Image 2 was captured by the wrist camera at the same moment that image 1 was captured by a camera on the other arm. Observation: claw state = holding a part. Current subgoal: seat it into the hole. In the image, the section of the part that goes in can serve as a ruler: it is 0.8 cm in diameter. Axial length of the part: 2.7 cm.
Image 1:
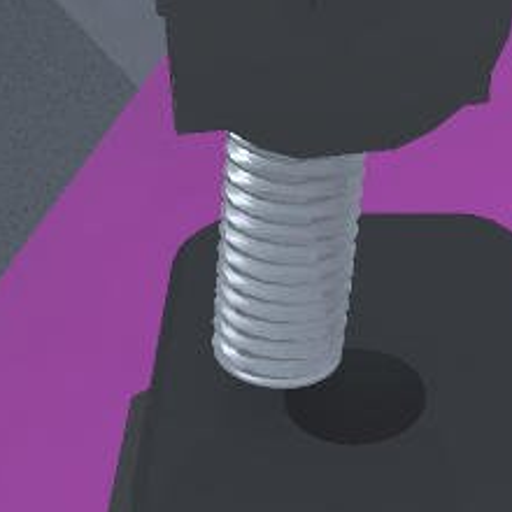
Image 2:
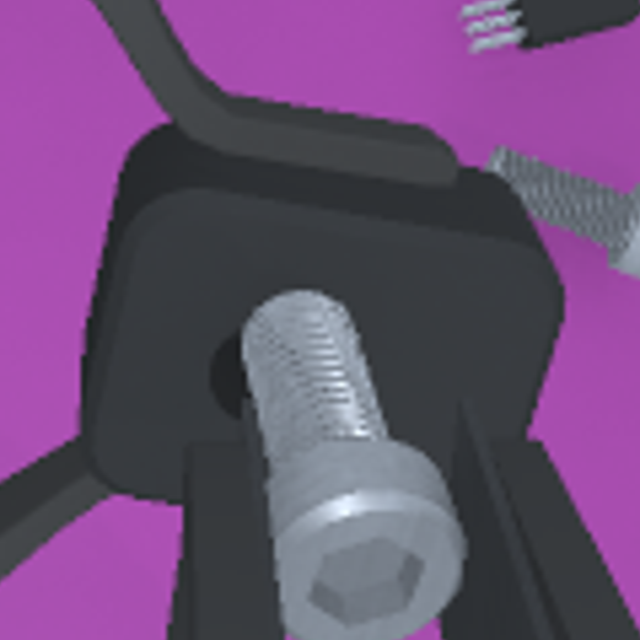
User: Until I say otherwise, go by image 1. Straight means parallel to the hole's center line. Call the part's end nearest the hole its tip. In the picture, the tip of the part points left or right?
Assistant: left

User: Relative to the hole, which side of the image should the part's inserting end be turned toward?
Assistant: Right

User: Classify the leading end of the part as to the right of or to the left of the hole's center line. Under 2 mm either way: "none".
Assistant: Left

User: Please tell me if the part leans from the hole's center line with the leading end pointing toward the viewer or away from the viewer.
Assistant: Toward

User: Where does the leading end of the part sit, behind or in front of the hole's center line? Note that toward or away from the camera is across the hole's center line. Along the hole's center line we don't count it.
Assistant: Behind

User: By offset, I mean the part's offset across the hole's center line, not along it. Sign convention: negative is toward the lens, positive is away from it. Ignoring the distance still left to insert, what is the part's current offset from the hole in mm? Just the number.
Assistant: 0.8
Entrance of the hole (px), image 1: (354, 394)
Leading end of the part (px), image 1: (277, 352)
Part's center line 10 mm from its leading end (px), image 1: (290, 207)
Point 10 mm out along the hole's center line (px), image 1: (354, 263)
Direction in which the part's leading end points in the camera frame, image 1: [-0.09, 0.87, 0.48]
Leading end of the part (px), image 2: (296, 336)
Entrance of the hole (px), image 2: (269, 374)
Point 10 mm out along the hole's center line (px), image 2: (279, 441)
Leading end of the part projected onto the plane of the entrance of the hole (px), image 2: (293, 318)
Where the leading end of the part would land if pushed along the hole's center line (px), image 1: (279, 387)
